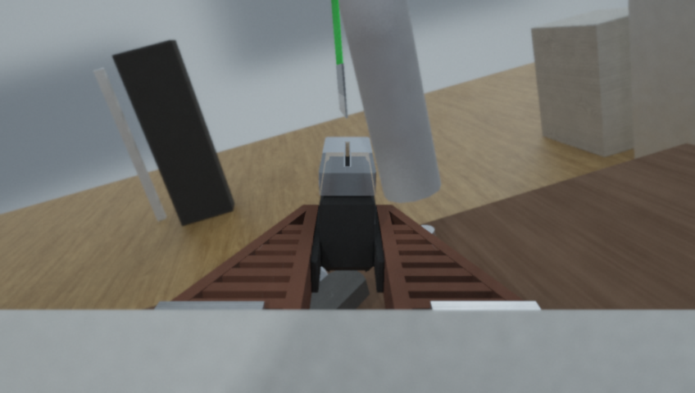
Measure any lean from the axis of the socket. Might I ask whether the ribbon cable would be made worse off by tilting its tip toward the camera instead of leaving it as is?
Yes
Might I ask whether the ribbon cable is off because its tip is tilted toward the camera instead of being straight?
Yes
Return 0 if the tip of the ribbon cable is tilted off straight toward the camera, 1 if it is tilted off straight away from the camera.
0
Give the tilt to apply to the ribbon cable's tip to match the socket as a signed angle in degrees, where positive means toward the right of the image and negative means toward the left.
-4°
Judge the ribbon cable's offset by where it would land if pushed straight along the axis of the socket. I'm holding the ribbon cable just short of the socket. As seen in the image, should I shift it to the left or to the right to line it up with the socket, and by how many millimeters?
To the right, 0.9 mm
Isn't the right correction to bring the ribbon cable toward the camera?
No
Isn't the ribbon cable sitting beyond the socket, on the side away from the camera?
No
